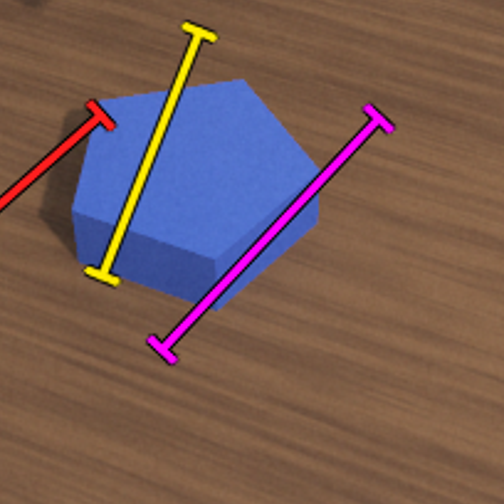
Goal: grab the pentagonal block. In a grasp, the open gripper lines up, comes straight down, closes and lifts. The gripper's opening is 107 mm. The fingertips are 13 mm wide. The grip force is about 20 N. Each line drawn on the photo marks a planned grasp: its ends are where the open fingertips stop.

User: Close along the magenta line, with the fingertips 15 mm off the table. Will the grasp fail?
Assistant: No
